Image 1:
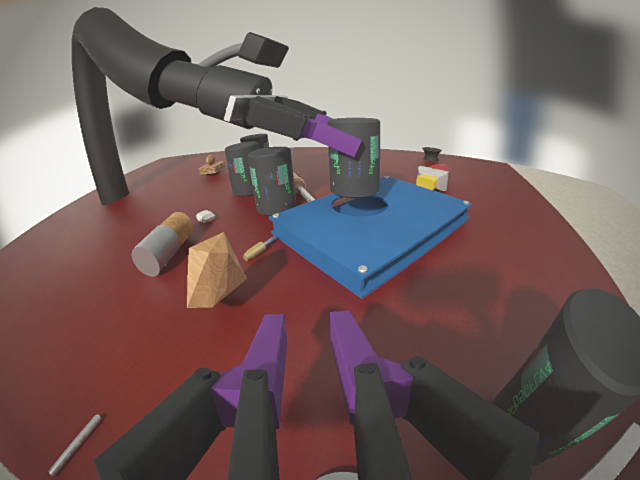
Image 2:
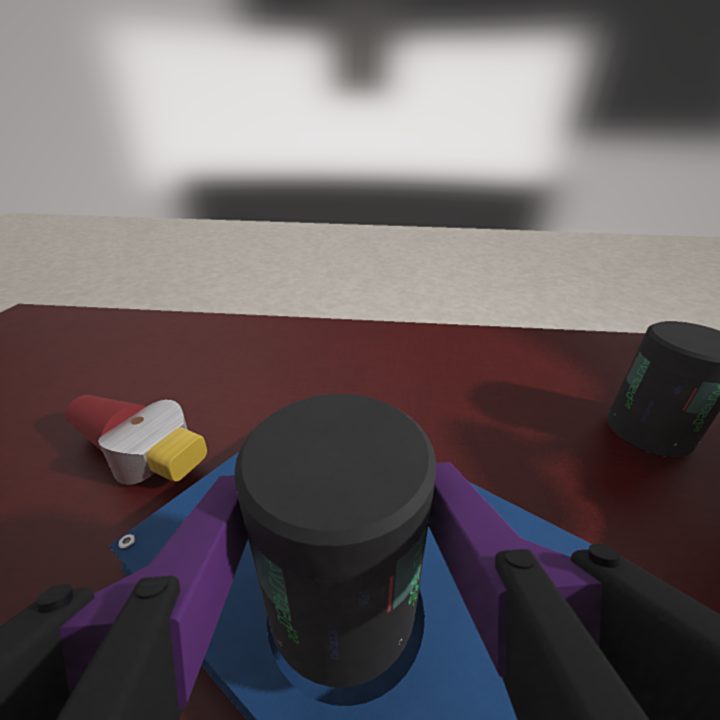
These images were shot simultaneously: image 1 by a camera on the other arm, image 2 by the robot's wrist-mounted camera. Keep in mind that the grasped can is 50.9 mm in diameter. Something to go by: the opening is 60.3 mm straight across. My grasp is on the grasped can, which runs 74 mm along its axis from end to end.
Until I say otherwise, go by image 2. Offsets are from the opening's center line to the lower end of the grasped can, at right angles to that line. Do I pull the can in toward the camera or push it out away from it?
Push it out away from the camera, 5 mm.
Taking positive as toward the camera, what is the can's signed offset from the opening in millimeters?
+5 mm
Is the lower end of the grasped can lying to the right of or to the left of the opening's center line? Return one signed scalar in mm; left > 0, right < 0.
+1
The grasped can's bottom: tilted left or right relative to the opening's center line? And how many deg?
Right, 1°
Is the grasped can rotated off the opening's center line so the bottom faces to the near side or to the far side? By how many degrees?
0°
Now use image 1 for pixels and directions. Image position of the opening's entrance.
(359, 203)
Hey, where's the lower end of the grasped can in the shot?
(354, 190)
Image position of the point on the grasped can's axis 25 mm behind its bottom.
(354, 167)
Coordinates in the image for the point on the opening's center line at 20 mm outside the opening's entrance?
(359, 185)
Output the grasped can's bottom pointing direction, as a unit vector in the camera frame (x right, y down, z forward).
[0.05, 0.87, 0.50]
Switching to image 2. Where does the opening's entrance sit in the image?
(346, 605)
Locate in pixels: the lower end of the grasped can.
(342, 600)
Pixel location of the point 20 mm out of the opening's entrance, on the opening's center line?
(346, 576)
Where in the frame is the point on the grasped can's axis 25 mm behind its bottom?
(340, 559)
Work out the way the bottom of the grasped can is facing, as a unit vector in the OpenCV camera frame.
[0.00, 0.86, 0.52]
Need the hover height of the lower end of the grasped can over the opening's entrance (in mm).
14 mm
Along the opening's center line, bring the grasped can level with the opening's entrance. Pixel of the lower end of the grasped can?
(342, 620)
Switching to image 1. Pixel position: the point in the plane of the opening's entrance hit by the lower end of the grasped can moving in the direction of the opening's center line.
(354, 203)
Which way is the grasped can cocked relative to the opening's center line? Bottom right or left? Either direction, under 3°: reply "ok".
ok
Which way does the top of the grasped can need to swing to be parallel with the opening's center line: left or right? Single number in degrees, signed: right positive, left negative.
0
